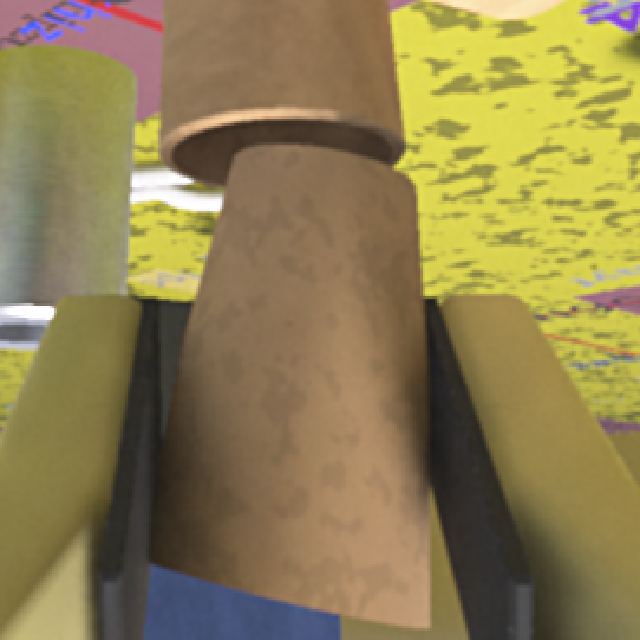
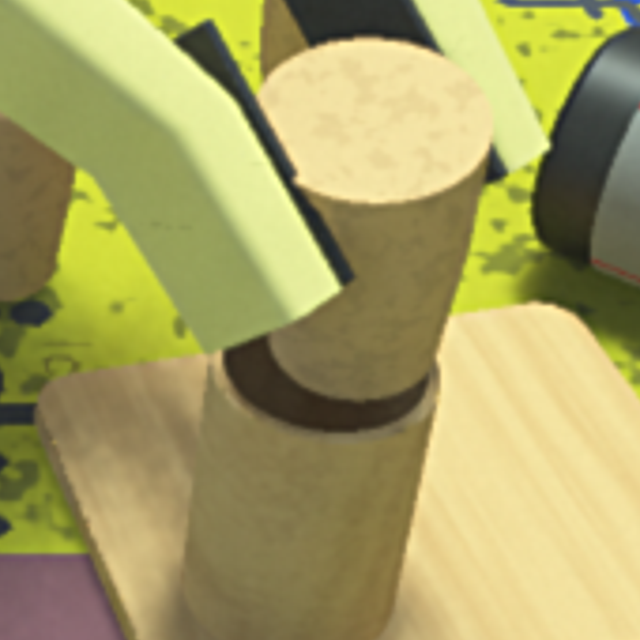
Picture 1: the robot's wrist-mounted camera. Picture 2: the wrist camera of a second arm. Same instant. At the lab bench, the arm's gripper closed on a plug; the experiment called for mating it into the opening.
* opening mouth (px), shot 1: (281, 157)
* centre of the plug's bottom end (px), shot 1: (323, 176)
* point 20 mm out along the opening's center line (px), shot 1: (289, 351)
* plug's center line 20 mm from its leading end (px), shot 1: (303, 372)
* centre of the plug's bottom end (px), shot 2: (354, 335)
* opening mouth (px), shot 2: (325, 363)
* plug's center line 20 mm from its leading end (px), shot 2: (363, 226)
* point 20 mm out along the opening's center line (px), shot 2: (346, 238)
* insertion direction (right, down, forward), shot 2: [-0.03, 0.78, 0.63]
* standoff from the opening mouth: 2.1 mm
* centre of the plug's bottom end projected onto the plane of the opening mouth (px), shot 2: (351, 348)
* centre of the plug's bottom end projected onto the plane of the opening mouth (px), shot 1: (322, 158)
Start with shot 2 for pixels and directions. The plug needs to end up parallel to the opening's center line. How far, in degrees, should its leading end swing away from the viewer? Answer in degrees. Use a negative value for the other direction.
-9.6
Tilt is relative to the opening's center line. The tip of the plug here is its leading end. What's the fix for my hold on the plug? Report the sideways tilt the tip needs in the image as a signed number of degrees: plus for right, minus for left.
-3.6°
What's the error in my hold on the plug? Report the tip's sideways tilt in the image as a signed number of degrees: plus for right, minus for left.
3.6°
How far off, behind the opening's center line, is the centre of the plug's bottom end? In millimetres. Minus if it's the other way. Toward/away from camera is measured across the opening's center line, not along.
3.9
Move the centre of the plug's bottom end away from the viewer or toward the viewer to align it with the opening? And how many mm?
3.9 mm toward
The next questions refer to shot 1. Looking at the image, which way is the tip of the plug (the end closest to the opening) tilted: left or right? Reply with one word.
right
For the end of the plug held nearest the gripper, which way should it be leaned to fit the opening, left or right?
right
